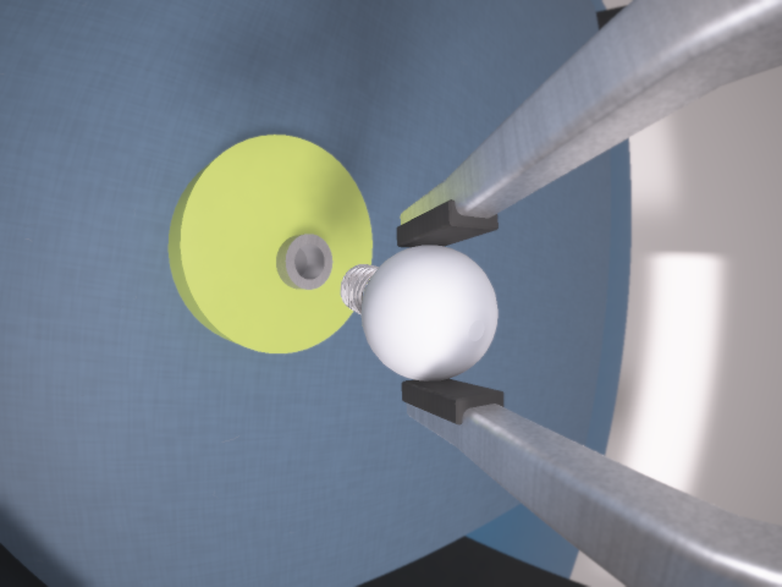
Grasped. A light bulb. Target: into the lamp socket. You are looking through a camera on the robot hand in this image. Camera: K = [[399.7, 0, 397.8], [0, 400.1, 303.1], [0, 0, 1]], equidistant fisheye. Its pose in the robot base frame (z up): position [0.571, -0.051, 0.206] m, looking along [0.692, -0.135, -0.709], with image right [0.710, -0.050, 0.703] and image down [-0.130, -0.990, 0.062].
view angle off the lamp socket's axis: 32 deg

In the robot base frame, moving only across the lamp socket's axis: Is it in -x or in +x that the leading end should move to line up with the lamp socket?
+x

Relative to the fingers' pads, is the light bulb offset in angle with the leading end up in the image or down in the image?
up
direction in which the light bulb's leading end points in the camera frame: [-0.55, -0.21, 0.81]

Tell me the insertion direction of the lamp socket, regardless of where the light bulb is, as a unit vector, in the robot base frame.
[0.00, 0.00, -1.00]

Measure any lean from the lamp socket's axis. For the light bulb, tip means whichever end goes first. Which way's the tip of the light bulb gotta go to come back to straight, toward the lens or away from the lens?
Toward

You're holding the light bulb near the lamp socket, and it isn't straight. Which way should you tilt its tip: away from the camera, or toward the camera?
toward

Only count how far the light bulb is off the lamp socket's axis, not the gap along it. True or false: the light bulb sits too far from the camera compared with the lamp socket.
False

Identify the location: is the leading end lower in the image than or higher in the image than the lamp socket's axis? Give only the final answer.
lower
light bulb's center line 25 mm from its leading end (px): (401, 302)
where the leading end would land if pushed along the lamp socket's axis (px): (277, 283)

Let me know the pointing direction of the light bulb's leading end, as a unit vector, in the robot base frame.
[0.19, 0.13, -0.97]
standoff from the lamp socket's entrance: 62.0 mm
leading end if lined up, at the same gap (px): (398, 258)
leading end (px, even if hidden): (360, 287)
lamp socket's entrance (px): (310, 261)
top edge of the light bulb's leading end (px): (362, 265)

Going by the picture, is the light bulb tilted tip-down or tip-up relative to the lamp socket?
tip-up

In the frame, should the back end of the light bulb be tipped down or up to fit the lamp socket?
up
